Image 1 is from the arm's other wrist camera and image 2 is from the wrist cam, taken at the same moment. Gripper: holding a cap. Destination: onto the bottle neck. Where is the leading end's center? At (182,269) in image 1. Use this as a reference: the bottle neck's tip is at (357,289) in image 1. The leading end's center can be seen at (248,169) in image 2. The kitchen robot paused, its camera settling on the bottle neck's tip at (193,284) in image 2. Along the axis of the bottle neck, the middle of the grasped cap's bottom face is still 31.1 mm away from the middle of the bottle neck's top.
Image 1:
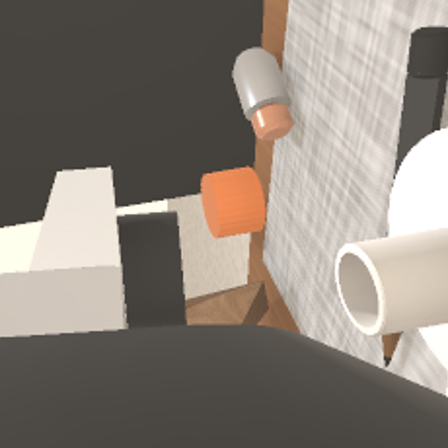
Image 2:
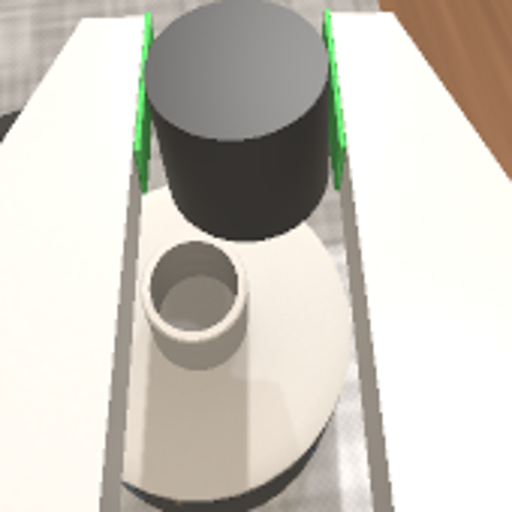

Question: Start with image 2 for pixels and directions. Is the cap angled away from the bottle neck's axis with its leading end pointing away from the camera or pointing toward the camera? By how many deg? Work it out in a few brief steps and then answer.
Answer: Leading end at (248,169)
20 mm back along its center line: (235,66)
If it were straight, that would be at (248,93)
The difference has a component of 29.4 px away from the camera
At about 7.95 px/mm, that's 29.4 / 7.95 = 3.7 mm
Its rear end leans asin(3.7 / 20) = 11° that way, so its leading end points toward the camera
=> toward, 11°

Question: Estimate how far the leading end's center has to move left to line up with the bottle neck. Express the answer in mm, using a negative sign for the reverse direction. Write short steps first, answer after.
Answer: Leading end at (248,169), bottle neck at (193,284)
Gap along the axis ≈ 31.1 mm
Pushed straight on, it lands at (248,251)
Its miss has a component of 56.9 px right
Scale that way ≈ 6.42 px/mm
Offset = 56.9 / 6.42 = 8.9 mm
=> +8.9

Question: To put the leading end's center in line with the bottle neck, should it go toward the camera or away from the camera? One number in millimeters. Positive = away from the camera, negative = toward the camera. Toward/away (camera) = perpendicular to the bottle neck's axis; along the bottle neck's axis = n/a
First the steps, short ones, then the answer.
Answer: Image 2: leading end at (248,169), bottle neck at (193,284)
Image 1: leading end at (182,269), bottle neck at (357,289)
Let g be the gap along the axis, d the offset away from image 2's camera, and s the offset to the right in image 2
s ≈ 8.9 mm
In image 2 it looks 12.2 mm out along the axis: 0.29 g + 0.95 d - 0.11 s = 12.2
In image 1 it looks 26.1 mm out along the axis: 0.91 g + 0.24 d - 0.35 s = 26.1
Solving: g = 30.9 mm, d = 4.4 mm
=> -4.4

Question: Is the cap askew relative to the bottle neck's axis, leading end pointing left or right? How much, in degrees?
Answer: right, 3°
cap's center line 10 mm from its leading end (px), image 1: (125,273)
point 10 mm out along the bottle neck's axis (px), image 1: (303,299)
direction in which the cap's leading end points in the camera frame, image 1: [0.99, -0.08, -0.15]
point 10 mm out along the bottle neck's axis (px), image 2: (190,263)
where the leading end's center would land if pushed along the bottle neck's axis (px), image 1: (355,239)

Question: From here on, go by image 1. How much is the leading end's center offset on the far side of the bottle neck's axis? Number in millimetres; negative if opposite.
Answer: -4.5
